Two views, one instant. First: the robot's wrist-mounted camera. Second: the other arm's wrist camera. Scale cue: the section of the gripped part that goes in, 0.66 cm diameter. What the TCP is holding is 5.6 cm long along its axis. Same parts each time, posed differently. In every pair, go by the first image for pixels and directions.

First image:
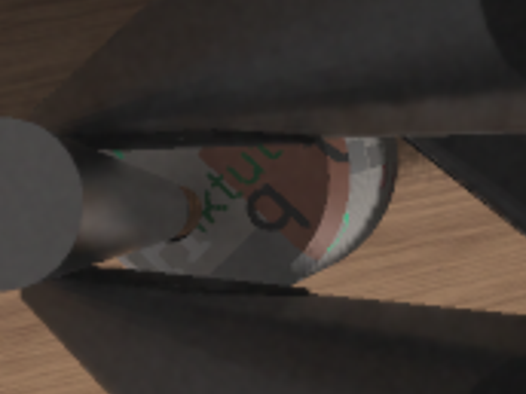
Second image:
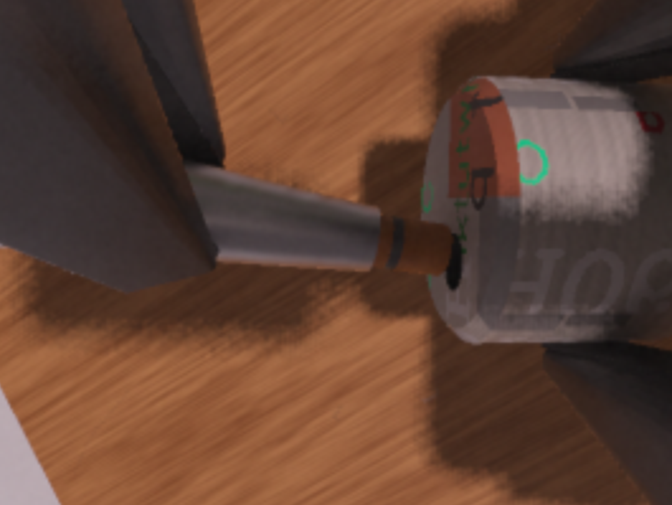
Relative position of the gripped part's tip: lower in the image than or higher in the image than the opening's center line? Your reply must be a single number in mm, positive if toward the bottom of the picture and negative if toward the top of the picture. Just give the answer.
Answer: -0.2
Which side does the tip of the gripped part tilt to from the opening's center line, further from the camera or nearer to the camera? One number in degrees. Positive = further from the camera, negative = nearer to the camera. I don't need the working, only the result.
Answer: 6.7
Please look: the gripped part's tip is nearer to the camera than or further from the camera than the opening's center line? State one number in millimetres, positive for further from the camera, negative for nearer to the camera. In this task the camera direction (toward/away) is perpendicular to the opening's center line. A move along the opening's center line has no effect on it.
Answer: -1.6
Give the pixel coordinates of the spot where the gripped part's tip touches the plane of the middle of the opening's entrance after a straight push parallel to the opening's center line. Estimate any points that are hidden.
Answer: x=181, y=210

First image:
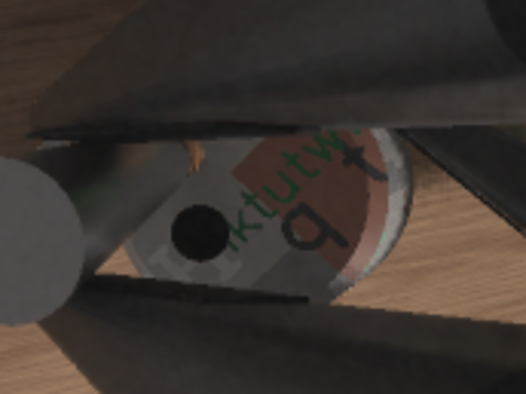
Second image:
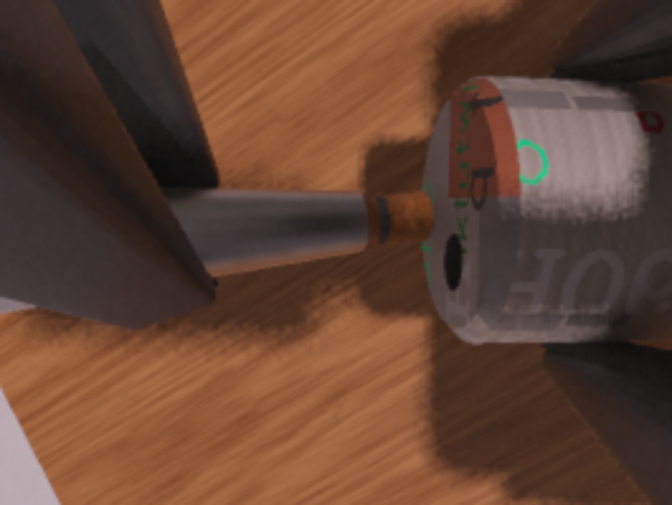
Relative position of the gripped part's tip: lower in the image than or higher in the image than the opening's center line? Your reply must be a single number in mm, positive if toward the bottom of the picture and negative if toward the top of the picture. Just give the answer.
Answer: -10.7
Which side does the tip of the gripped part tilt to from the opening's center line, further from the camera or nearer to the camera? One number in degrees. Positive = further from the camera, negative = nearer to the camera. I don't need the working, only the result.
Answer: -1.4
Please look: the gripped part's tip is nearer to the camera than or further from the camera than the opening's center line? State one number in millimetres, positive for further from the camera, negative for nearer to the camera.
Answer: 0.4
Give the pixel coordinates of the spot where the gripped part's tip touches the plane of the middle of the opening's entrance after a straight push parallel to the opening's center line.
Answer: x=179, y=152

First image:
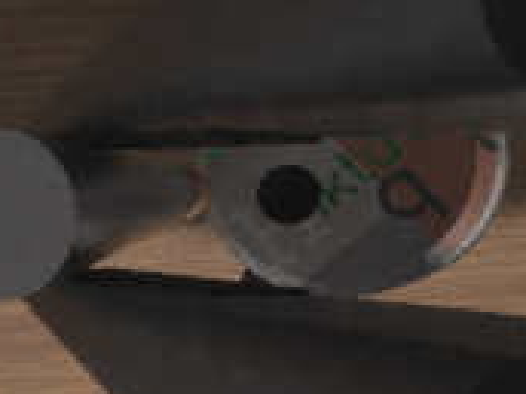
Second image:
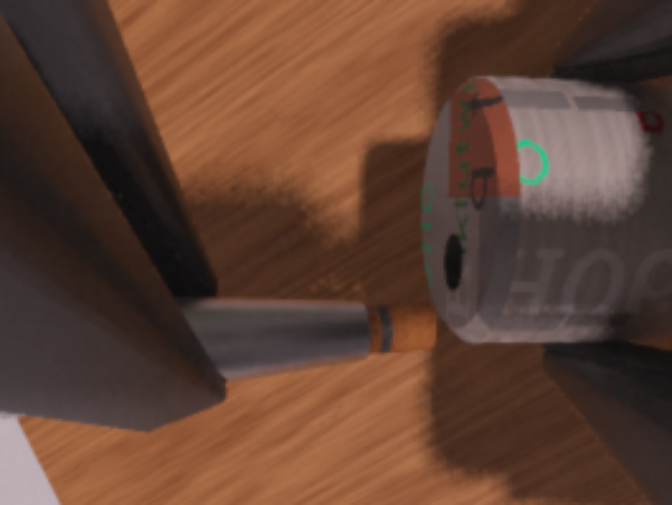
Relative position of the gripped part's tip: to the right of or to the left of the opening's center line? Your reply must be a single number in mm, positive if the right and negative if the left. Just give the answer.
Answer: -12.5
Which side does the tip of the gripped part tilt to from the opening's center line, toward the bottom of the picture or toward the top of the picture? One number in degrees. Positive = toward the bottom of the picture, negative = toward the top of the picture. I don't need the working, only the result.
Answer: -3.4
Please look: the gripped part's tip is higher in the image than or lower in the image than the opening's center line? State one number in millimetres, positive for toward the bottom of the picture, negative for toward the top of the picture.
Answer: -0.4
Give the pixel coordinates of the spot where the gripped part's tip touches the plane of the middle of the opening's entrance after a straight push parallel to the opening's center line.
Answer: x=183, y=193
